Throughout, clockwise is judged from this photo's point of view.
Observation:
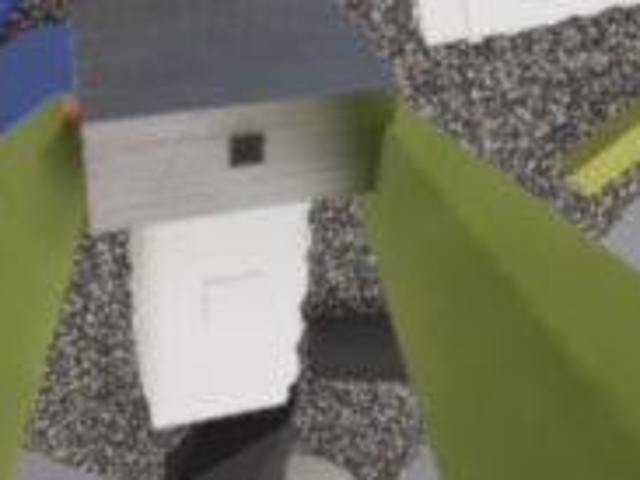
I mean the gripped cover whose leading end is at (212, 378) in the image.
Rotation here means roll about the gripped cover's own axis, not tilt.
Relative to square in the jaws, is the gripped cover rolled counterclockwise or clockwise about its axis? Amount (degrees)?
13° counterclockwise
